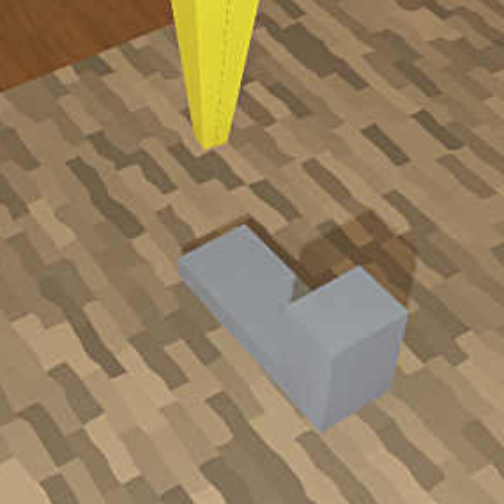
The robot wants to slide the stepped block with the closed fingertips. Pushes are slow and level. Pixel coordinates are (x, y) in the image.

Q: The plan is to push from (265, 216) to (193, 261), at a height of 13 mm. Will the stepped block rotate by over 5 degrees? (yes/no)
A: yes
